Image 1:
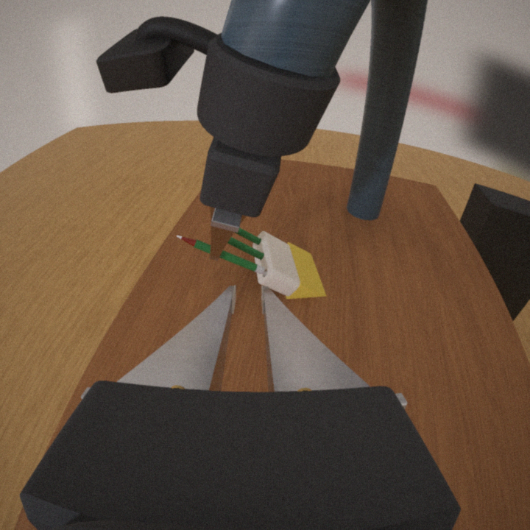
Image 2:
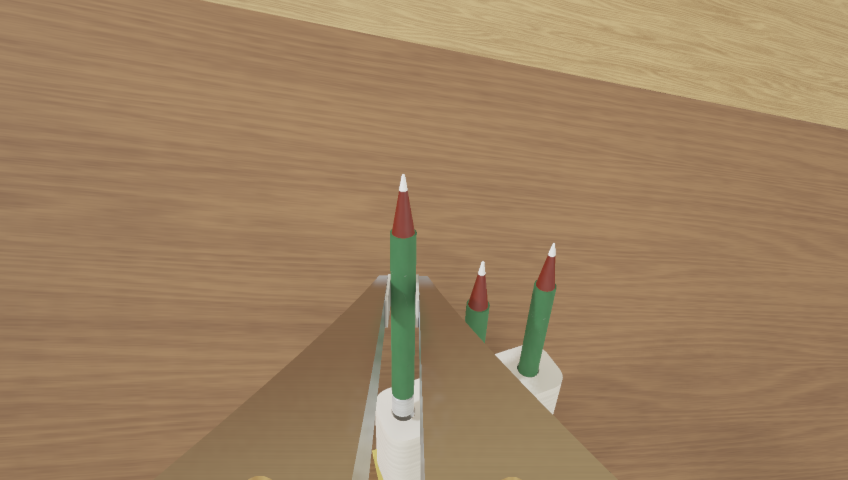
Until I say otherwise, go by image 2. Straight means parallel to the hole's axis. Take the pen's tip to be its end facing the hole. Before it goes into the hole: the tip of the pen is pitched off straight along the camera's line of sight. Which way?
Toward the lens
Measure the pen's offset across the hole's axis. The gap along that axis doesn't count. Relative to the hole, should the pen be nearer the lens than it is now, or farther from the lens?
Farther
